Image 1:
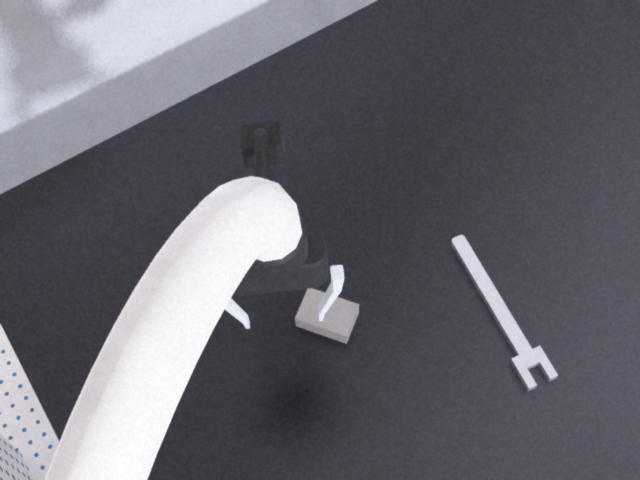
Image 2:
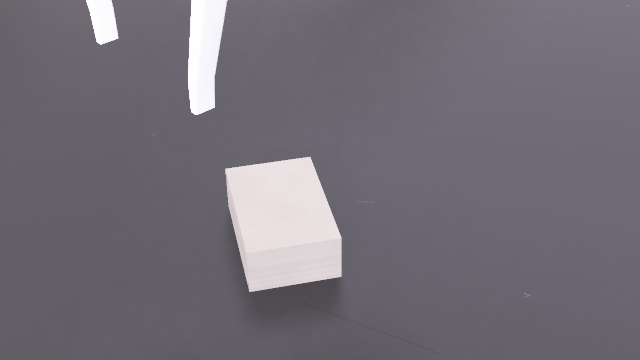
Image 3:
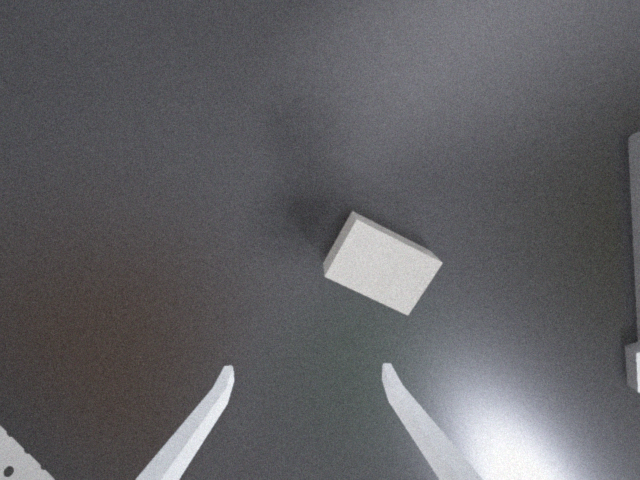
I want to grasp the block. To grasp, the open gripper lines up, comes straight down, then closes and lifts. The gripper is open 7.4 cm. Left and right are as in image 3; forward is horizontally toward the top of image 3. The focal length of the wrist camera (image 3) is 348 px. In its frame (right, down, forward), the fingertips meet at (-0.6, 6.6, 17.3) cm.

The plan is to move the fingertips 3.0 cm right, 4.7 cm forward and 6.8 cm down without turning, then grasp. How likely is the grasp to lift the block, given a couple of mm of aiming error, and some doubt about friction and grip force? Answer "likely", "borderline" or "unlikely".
unlikely

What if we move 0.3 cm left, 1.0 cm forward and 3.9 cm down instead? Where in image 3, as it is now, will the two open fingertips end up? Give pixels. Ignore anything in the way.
(240, 316) and (364, 315)

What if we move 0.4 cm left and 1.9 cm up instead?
(215, 402) and (381, 399)
